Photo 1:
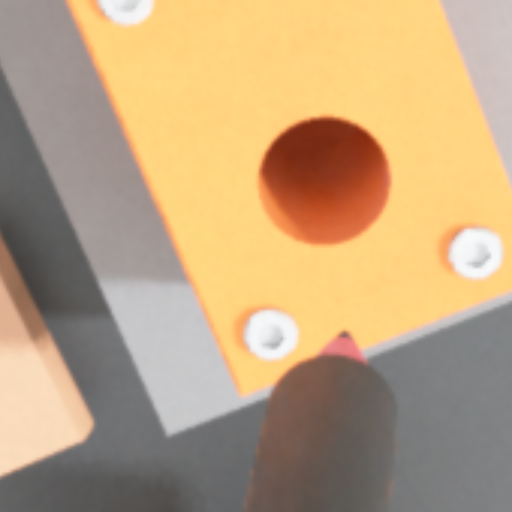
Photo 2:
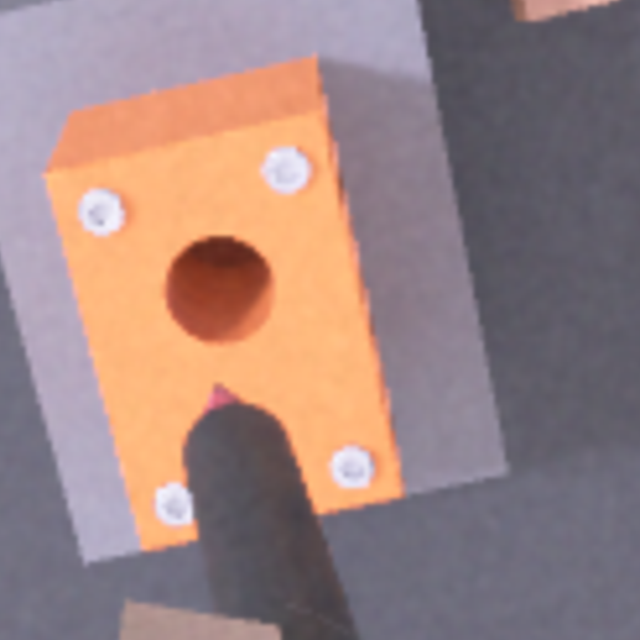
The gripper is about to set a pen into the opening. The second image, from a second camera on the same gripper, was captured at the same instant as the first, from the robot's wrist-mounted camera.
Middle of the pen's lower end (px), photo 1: (345, 336)
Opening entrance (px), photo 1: (324, 181)
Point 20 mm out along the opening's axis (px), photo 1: (335, 240)
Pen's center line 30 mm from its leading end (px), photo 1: (323, 469)
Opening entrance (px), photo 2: (220, 290)
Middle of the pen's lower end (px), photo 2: (218, 388)
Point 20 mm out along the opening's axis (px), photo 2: (216, 339)
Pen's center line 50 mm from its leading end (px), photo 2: (275, 591)
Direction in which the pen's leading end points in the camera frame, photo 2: [-0.11, -0.38, 0.92]
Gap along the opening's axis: 42.4 mm
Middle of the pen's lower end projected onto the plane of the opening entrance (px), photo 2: (225, 277)
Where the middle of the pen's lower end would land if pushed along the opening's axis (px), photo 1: (320, 197)
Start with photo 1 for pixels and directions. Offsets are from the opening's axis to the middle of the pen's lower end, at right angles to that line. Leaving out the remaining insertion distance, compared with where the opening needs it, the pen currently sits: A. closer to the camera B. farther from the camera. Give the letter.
B
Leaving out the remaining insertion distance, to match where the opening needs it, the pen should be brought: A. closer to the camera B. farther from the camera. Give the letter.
A
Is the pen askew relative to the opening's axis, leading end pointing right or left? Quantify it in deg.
Right, 6 degrees
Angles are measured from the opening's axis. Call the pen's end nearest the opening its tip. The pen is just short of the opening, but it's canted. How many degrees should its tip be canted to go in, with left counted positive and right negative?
+6°
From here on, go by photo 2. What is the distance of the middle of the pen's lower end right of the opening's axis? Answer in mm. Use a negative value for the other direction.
0.6
